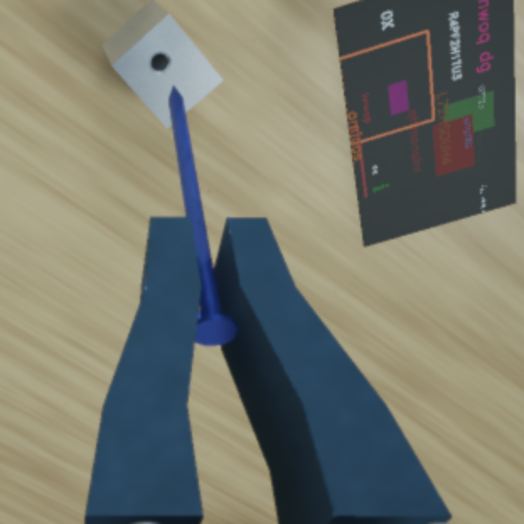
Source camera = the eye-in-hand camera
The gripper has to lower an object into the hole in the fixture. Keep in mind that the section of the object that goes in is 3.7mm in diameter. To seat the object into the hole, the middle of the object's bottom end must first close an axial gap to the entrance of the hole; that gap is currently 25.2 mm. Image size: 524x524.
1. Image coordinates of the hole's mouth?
(160, 63)
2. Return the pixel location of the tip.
(173, 86)
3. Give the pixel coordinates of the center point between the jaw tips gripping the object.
(200, 252)
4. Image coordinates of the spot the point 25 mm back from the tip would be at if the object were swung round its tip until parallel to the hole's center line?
(195, 115)
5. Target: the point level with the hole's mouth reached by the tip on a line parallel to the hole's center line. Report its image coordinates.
(156, 63)
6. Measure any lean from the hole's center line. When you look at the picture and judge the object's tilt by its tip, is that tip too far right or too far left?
The tip is too far right.
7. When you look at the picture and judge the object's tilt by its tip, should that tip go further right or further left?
The tip should go further left.
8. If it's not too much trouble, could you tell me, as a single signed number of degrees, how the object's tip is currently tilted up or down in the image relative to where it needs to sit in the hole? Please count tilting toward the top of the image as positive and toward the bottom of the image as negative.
+22°
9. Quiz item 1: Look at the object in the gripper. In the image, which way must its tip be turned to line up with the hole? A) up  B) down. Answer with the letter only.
B
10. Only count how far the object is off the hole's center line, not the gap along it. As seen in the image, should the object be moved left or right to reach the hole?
Right
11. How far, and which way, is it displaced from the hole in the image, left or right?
1 mm left
